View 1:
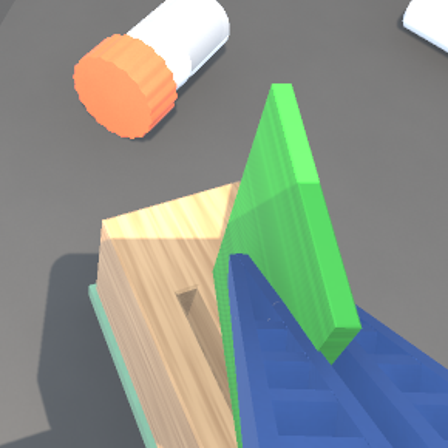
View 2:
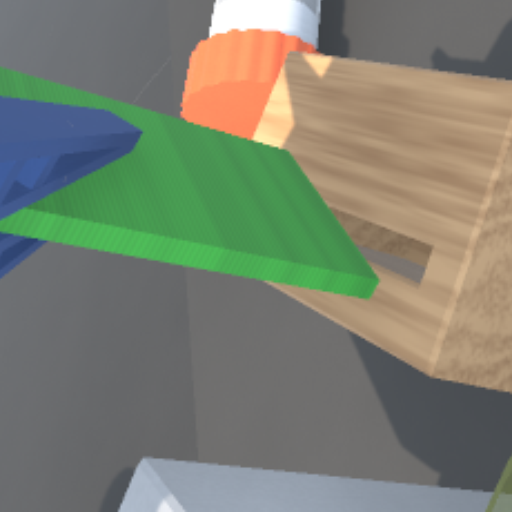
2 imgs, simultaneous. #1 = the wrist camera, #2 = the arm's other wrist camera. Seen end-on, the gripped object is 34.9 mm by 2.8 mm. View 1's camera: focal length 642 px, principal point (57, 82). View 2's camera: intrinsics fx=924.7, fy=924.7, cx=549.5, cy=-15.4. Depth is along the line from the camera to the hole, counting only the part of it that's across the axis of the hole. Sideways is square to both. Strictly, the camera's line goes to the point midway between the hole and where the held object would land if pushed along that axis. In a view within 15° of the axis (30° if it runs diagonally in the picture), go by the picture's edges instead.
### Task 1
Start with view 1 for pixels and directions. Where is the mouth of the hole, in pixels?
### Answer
(229, 374)

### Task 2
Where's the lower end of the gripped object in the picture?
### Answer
(231, 356)

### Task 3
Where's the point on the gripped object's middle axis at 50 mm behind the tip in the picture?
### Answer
(290, 229)

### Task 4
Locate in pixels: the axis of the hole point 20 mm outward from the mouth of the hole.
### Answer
(250, 332)

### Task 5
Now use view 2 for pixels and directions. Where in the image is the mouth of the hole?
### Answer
(350, 233)

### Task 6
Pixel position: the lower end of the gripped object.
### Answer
(325, 217)

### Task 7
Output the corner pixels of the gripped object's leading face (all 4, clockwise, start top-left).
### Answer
(289, 150), (381, 280), (370, 299), (280, 166)

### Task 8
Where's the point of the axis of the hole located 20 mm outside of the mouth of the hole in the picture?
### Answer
(222, 195)

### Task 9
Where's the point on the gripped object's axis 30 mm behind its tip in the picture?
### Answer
(115, 166)

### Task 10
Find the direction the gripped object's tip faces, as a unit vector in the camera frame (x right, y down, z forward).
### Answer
[0.68, 0.36, 0.64]

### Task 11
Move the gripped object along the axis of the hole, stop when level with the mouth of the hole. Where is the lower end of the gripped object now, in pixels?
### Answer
(345, 223)

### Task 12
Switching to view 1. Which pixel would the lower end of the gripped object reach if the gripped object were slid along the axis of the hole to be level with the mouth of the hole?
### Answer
(228, 362)

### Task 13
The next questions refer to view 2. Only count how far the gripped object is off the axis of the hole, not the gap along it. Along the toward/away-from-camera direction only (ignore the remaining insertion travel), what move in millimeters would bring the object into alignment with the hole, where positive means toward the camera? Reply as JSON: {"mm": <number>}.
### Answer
{"mm": 2.0}

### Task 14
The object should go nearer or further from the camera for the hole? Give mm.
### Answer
Nearer, 2.0 mm.

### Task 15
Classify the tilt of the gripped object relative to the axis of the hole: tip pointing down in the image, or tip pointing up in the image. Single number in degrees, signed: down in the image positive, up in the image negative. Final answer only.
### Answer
-3

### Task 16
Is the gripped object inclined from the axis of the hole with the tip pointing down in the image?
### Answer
no

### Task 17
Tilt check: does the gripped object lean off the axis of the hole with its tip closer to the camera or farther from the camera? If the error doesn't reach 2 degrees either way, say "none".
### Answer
none

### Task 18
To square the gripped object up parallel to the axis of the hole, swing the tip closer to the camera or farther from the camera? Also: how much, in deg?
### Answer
closer, 1 degree

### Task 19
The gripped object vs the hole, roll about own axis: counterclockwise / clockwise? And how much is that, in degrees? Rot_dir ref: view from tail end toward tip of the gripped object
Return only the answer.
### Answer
clockwise, 19 degrees

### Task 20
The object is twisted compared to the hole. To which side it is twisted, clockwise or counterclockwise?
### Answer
Clockwise

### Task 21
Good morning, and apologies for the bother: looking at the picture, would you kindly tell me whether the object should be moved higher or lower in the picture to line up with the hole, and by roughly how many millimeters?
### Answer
Lower, by 1.1 mm

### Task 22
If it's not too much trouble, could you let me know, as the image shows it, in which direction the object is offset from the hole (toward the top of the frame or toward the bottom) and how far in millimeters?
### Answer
Toward the top of the frame, 1.1 mm
